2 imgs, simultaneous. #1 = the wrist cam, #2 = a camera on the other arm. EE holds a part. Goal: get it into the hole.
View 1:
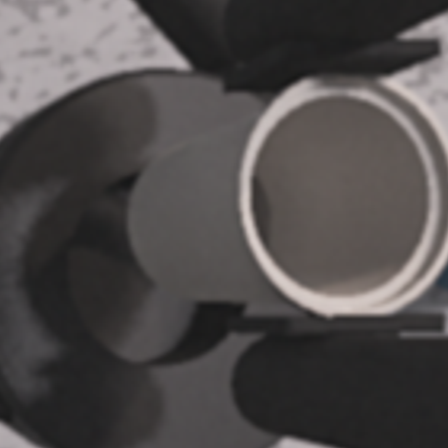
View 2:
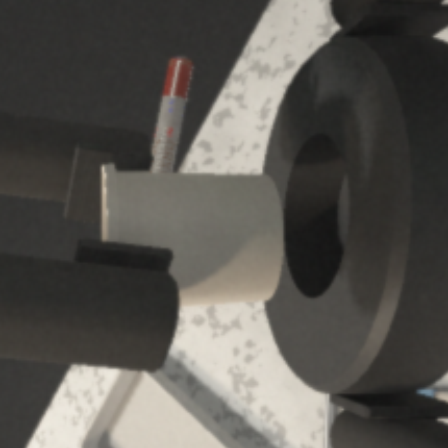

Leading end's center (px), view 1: (201, 221)
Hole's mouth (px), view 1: (162, 267)
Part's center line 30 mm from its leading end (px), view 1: (347, 195)
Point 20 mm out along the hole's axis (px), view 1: (234, 259)
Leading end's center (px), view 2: (262, 238)
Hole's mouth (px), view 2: (311, 217)
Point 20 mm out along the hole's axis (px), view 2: (212, 217)
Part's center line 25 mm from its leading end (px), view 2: (134, 241)
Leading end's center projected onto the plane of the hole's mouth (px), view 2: (321, 238)
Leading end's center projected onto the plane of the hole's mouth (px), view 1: (162, 228)
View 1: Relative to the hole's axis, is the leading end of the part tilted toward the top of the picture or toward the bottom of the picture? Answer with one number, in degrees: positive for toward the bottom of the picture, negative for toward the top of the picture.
0
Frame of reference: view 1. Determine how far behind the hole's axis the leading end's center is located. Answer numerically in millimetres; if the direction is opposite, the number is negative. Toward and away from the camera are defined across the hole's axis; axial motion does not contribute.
1.0
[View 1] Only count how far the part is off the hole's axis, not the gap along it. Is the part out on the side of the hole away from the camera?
Yes
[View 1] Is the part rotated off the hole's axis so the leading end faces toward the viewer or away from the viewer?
Toward
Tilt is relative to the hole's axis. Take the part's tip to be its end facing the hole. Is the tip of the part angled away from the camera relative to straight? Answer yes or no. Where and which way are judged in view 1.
no
